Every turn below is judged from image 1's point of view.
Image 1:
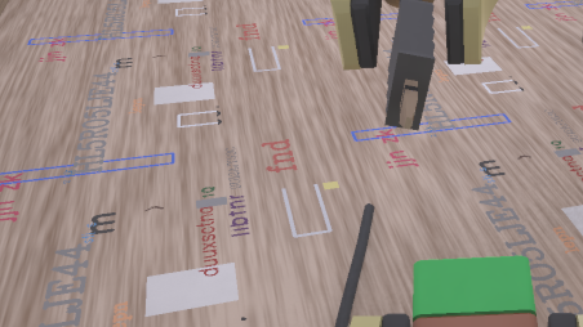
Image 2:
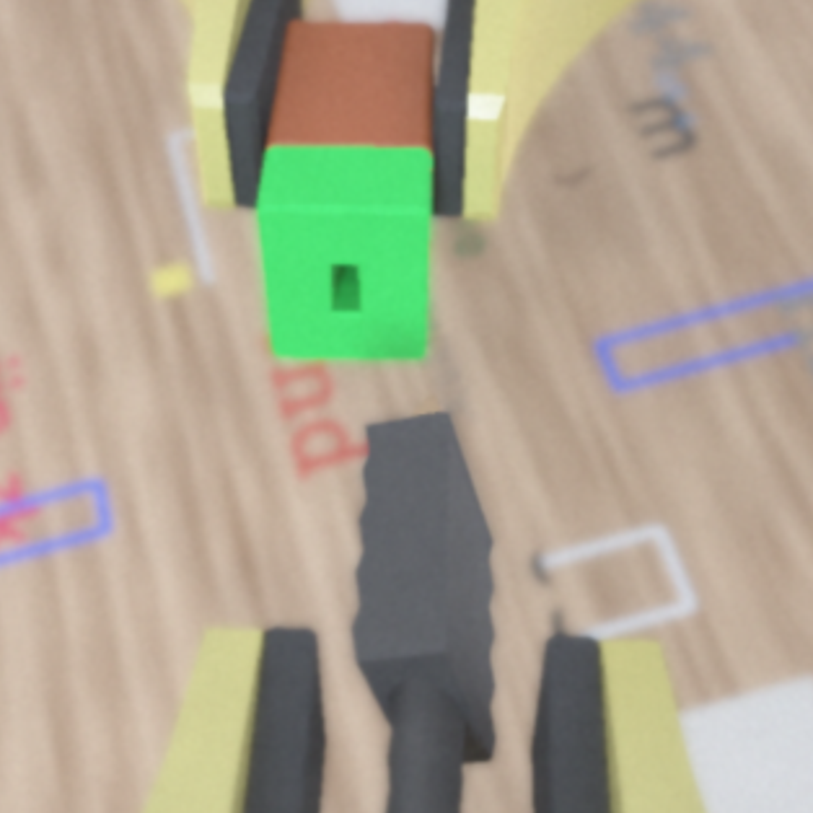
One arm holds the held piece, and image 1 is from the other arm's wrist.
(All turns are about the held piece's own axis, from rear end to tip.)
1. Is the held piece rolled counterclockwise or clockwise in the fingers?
clockwise
